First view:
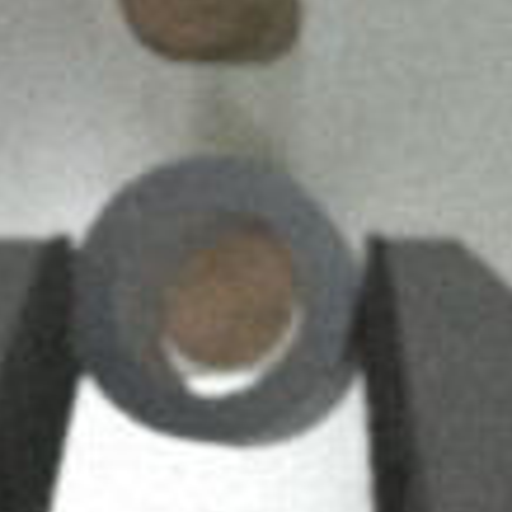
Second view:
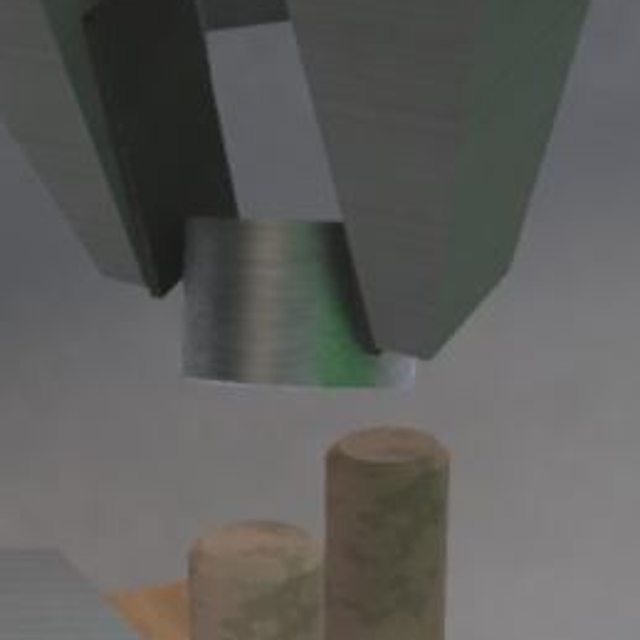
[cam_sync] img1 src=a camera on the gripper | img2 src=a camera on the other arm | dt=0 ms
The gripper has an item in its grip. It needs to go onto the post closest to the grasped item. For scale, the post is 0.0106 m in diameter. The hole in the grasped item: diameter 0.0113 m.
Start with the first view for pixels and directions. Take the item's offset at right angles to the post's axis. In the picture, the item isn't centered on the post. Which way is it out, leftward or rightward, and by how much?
Rightward, 3.1 mm
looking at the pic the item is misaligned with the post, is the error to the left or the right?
to the right
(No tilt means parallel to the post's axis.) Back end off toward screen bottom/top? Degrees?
Toward screen top, 15°
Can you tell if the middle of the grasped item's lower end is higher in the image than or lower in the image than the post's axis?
Higher
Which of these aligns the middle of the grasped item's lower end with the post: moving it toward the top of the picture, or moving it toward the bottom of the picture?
Down
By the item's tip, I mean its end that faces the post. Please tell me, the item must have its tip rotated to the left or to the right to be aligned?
To the left.
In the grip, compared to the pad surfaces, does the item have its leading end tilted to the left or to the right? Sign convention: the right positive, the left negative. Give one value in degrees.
9
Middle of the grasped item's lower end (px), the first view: [245, 319]
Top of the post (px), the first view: [221, 303]
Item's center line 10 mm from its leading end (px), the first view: [213, 301]
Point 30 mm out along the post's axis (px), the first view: [159, 381]
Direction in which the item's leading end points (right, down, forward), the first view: [0.16, 0.13, 0.98]
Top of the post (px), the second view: [255, 541]
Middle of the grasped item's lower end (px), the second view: [294, 382]
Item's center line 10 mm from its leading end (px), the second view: [303, 245]
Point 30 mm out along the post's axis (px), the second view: [248, 156]
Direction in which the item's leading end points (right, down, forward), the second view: [-0.04, 0.98, 0.18]
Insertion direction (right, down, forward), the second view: [0.08, 0.90, 0.43]
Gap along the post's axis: 13.3 mm
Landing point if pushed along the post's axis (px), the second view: [295, 546]
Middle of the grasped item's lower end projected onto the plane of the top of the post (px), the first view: [263, 292]
